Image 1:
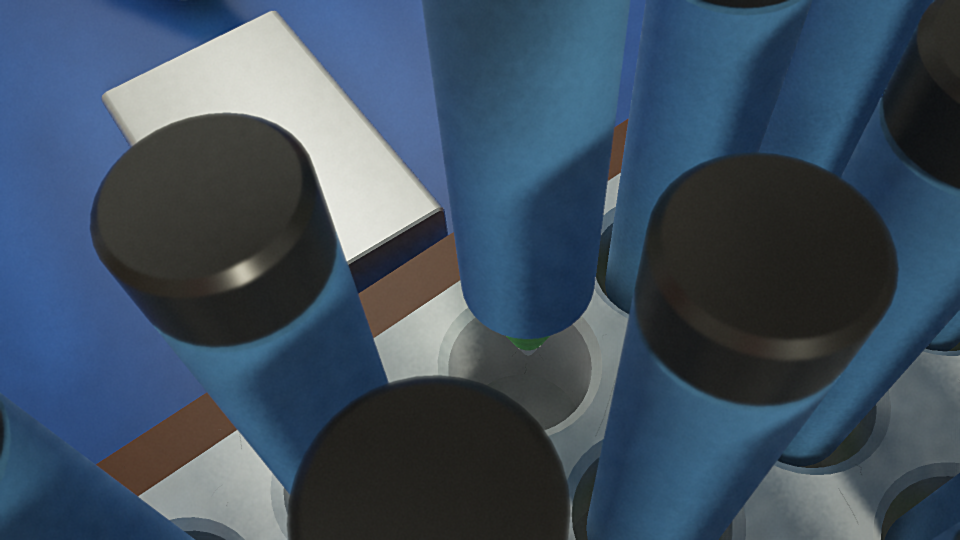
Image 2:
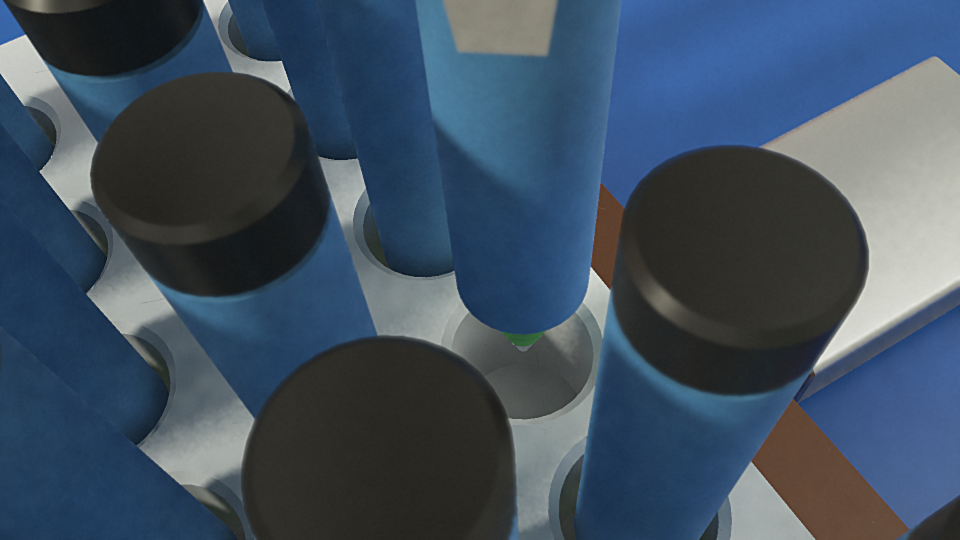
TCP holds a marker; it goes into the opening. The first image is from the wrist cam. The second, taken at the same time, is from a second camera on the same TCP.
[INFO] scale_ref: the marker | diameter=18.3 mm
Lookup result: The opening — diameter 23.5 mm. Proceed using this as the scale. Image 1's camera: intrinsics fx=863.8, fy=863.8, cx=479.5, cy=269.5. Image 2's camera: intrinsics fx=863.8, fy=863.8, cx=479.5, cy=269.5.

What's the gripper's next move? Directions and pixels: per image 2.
It's lined up and straight, so slide it straight in.
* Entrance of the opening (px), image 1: (519, 361)
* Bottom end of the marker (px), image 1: (528, 350)
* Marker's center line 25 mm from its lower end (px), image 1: (527, 268)
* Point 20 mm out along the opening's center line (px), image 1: (518, 302)
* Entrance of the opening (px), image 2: (521, 347)
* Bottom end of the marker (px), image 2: (523, 346)
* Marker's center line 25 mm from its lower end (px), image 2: (522, 264)
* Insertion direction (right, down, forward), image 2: [0.05, 0.52, 0.85]
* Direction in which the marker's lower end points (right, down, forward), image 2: [0.05, 0.52, 0.85]
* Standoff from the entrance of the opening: 3.5 mm
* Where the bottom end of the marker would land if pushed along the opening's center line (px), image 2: (523, 355)
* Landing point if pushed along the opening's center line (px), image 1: (528, 359)
